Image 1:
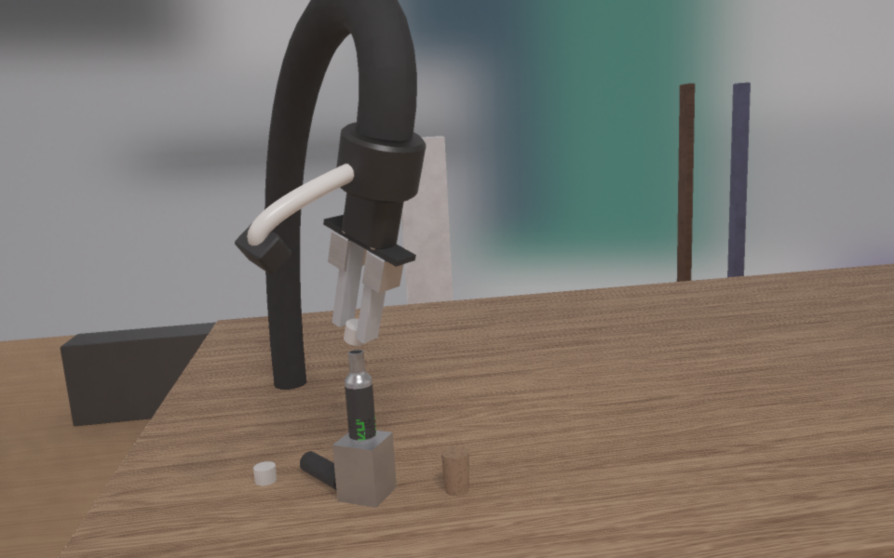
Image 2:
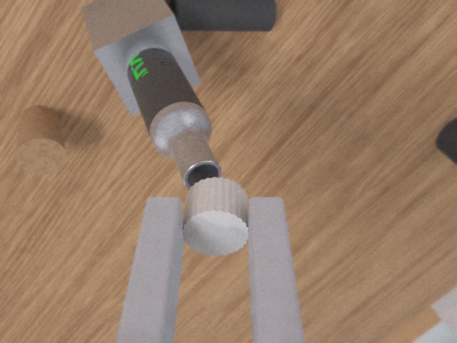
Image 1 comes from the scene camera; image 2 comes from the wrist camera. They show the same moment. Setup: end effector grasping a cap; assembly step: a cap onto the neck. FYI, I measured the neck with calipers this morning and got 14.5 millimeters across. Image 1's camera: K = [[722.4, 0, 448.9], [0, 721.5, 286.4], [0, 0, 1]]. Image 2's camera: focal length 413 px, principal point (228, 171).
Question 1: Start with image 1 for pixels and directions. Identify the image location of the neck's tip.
(355, 351)

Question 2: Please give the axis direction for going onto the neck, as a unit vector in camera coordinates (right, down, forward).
[0.05, 0.98, 0.21]

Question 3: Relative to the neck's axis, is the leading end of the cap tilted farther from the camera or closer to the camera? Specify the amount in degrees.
Farther, 17°

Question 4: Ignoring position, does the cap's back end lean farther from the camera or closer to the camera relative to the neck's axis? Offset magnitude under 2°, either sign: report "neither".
Closer

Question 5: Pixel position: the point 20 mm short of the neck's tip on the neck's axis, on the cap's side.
(354, 330)

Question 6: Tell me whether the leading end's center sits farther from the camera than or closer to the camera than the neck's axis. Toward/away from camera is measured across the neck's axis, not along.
Farther

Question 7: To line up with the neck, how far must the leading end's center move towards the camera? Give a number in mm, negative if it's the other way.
2

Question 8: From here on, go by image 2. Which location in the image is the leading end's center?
(216, 200)

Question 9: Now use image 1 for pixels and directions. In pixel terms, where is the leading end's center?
(355, 339)

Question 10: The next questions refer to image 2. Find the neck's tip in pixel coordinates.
(203, 176)

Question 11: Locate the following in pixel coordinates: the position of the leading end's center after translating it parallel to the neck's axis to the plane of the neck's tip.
(206, 179)

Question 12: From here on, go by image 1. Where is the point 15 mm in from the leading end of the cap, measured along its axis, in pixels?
(357, 325)

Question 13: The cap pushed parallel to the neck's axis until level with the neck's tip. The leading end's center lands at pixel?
(356, 351)

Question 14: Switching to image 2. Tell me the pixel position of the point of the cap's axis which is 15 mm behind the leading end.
(215, 232)
